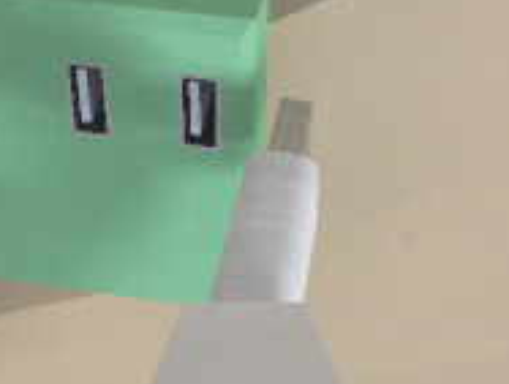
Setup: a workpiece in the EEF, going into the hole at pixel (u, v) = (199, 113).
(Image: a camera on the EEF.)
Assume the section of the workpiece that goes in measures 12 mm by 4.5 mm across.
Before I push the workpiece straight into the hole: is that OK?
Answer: No. Tilt the workpiece's rear end 2 deg to the near side, pivoting on its tip. Move the workpiece 13.6 mm left and 2.7 mm to the far side. Then guide it straight in.
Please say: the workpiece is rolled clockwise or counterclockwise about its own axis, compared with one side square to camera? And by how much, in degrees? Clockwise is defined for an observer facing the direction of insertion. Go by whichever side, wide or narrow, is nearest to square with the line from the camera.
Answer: counterclockwise, 8 deg
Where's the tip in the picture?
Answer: (295, 131)
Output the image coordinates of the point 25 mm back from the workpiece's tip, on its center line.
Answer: (264, 270)
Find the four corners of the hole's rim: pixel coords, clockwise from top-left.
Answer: (182, 76), (216, 80), (217, 147), (184, 143)
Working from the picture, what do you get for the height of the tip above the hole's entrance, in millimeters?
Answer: 1.6 mm
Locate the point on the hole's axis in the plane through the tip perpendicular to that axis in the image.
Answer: (197, 120)
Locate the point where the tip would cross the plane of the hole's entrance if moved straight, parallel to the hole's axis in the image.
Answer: (297, 123)
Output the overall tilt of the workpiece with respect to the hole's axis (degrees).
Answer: 2 deg
